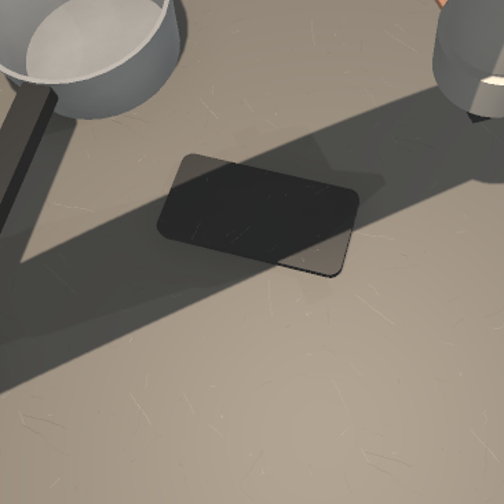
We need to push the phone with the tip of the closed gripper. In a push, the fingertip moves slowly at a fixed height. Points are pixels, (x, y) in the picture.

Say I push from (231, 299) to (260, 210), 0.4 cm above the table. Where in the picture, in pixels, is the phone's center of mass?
(259, 213)

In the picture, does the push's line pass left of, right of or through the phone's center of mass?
Through it

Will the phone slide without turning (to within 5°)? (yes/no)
yes
